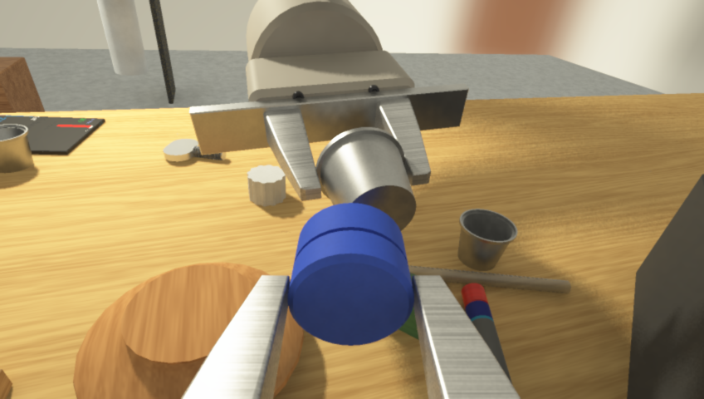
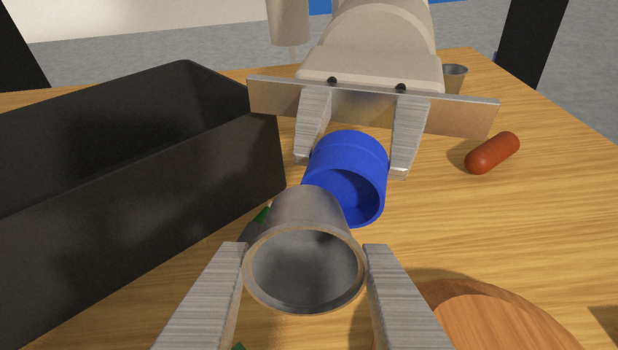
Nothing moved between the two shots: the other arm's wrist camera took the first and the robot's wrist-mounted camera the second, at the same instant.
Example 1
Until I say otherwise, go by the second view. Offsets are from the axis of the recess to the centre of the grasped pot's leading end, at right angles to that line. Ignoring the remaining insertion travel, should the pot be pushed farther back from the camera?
Yes.
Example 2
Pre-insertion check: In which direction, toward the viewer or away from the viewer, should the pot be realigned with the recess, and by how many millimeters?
Away from the viewer, 1 mm
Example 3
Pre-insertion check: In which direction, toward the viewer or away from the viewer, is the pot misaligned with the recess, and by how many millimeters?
Toward the viewer, 1 mm
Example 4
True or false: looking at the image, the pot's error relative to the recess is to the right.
False
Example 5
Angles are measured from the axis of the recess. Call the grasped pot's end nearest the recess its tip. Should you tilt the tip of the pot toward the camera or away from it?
toward
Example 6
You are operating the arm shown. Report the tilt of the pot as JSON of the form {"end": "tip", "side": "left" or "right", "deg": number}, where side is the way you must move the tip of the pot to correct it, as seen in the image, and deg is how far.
{"end": "tip", "side": "right", "deg": 12}
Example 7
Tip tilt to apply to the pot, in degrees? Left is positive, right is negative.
-12°
